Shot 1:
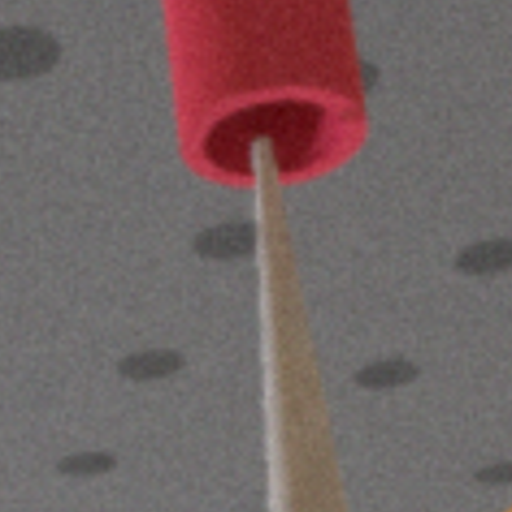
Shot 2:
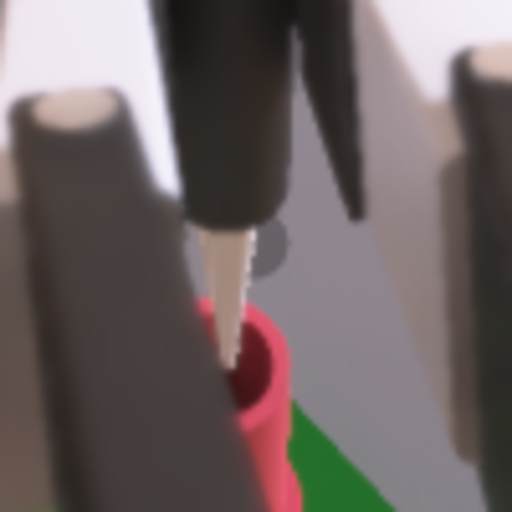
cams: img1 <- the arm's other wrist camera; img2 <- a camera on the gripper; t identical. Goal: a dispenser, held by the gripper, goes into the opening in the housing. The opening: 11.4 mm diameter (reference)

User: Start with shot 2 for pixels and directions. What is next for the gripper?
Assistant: It's lined up and straight, so guide it straight in.
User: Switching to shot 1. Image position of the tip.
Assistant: (262, 142)
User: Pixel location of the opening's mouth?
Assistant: (274, 139)
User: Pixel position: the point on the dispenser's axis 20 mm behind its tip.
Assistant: (291, 372)
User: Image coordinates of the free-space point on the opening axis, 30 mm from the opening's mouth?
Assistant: (319, 490)
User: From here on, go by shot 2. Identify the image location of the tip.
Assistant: (228, 362)
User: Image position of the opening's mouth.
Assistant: (219, 364)
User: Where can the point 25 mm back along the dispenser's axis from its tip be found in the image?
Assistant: (227, 249)
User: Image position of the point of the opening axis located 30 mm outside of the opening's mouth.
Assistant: (215, 225)
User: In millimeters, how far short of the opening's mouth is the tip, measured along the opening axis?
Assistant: 0.2 mm
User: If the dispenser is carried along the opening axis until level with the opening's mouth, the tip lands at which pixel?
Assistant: (228, 363)
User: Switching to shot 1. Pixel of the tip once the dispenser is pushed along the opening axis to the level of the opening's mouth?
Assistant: (261, 140)
